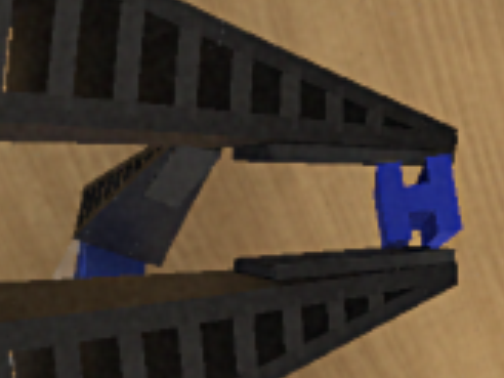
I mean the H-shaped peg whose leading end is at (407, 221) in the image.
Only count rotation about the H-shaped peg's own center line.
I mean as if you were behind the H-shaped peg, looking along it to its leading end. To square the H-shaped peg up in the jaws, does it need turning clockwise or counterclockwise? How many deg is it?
clockwise, 9°
